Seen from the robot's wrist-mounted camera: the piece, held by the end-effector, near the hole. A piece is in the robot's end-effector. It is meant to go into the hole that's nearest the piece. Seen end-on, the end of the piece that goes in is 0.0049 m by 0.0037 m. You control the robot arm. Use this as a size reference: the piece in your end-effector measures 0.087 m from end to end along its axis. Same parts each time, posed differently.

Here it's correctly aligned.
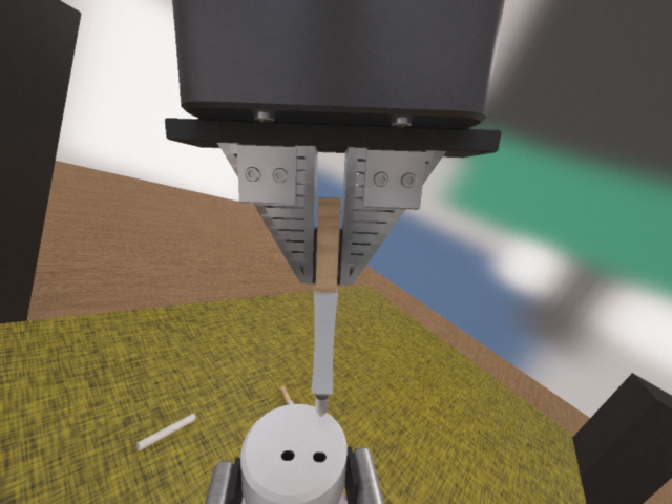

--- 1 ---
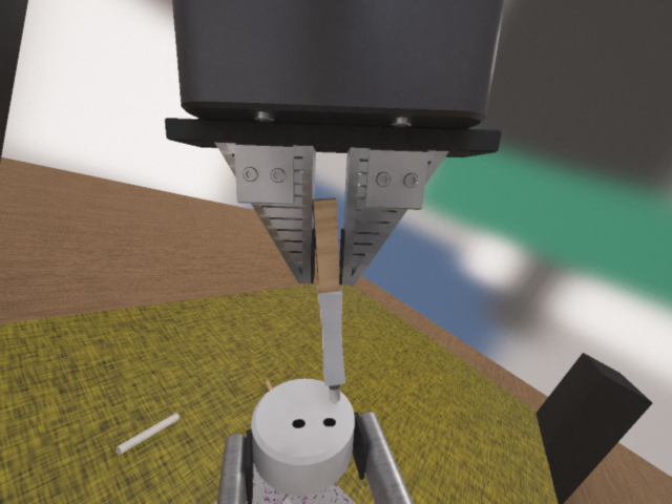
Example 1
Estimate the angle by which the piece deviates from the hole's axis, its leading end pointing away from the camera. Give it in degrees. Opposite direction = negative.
6

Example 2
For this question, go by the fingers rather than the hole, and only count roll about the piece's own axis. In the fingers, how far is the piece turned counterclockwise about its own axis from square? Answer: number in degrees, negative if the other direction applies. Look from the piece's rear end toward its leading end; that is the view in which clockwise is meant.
8

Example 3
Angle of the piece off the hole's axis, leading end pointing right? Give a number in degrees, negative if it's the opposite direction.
5

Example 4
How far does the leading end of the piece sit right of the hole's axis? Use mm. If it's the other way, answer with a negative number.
2.1
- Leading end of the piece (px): [335, 402]
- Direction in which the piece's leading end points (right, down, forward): [0.05, 0.94, 0.34]

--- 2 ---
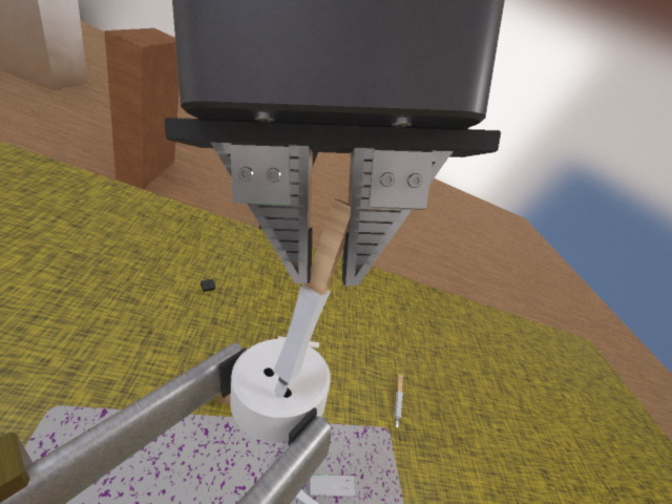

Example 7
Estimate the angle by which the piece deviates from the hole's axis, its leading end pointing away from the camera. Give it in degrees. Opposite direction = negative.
0

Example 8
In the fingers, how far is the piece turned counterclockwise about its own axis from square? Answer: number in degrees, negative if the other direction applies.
-29

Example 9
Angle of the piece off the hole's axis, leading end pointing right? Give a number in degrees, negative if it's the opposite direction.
-9

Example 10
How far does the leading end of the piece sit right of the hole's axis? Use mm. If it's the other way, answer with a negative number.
-3.0
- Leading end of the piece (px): [278, 395]
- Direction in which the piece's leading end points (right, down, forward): [-0.31, 0.89, 0.34]

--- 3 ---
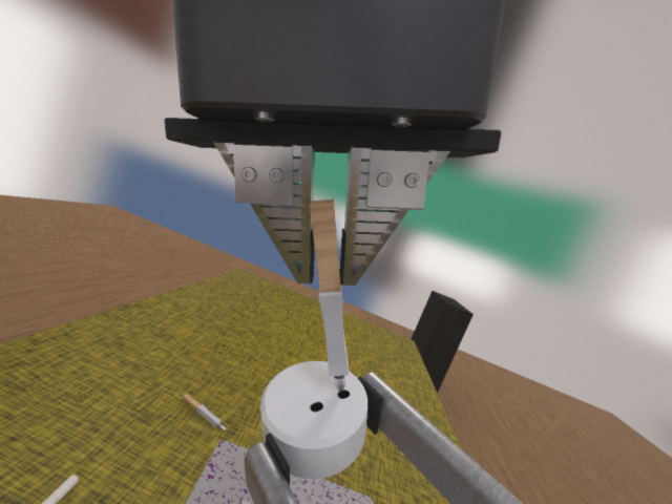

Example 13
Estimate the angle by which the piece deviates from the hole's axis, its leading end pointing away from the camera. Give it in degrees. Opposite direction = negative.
10

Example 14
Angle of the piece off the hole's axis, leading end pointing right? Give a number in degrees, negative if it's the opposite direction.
5

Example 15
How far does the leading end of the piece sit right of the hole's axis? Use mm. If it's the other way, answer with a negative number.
-1.5
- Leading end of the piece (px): [340, 389]
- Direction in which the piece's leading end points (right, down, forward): [0.09, 0.89, 0.44]
